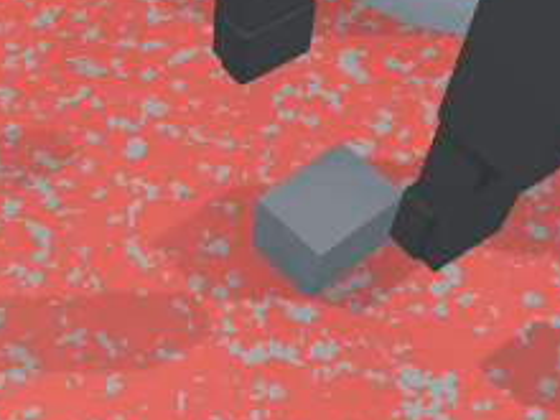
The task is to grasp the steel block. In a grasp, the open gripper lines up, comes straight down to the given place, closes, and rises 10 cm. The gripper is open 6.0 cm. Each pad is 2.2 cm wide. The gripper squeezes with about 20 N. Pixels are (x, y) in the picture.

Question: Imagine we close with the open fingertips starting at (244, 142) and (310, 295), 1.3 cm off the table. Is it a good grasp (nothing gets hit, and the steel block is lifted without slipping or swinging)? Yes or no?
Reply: Yes
